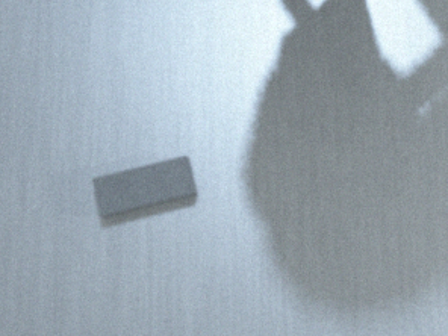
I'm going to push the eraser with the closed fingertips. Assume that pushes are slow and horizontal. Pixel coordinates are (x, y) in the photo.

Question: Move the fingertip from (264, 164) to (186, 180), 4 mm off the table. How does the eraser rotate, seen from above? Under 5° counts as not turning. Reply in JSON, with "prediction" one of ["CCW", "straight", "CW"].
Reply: {"prediction": "straight"}
